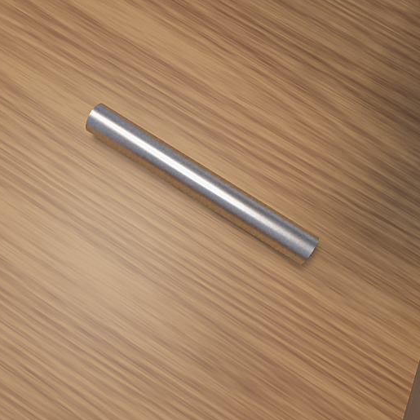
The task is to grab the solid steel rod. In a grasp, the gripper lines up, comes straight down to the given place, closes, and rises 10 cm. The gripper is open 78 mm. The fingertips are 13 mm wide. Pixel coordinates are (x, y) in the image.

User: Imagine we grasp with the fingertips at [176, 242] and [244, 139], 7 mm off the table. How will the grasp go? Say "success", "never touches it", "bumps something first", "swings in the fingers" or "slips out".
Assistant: success
